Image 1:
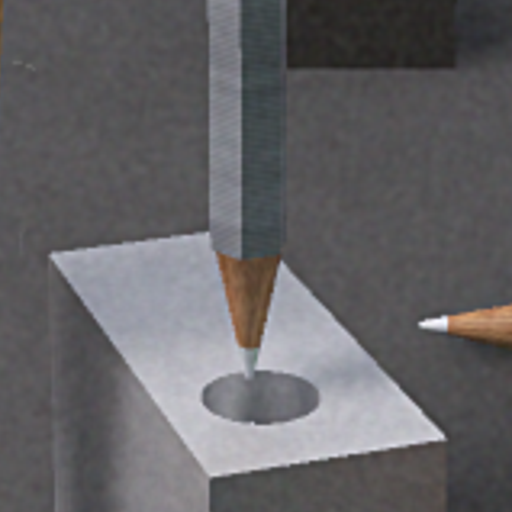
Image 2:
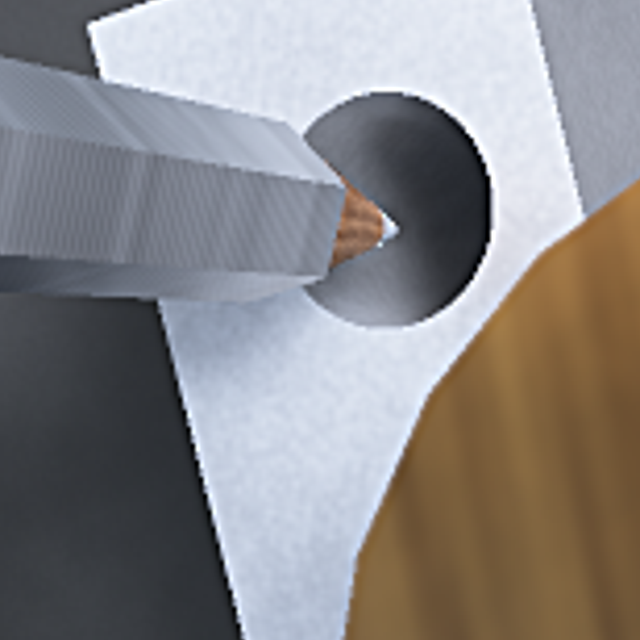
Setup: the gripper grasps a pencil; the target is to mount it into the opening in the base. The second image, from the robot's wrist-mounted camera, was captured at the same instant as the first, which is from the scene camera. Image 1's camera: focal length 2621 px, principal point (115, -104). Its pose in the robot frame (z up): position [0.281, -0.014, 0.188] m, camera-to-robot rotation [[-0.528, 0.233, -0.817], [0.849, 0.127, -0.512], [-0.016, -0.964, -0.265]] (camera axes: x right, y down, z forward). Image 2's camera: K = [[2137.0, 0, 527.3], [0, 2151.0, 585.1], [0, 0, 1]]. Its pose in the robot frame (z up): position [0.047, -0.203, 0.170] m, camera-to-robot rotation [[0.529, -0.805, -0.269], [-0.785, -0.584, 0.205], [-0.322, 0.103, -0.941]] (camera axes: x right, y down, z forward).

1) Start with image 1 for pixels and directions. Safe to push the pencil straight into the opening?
Yes. It's lined up and straight, so push it straight in.
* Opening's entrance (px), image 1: (260, 396)
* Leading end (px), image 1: (249, 376)
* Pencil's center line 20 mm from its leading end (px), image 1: (248, 224)
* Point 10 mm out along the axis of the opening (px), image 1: (260, 321)
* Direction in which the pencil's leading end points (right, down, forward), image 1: [0.02, 0.96, 0.26]
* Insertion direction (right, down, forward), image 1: [0.02, 0.96, 0.27]
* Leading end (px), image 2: (389, 229)
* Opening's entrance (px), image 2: (383, 211)
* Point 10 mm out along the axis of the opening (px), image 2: (317, 200)
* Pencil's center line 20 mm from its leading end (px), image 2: (245, 210)
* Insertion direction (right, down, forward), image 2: [0.32, -0.10, 0.94]
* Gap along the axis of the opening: 2 mm
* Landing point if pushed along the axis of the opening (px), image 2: (402, 231)
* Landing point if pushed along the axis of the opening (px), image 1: (249, 392)

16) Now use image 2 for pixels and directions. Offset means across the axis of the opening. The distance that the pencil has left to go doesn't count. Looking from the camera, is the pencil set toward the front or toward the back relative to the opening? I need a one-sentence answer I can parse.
It is set toward the front.
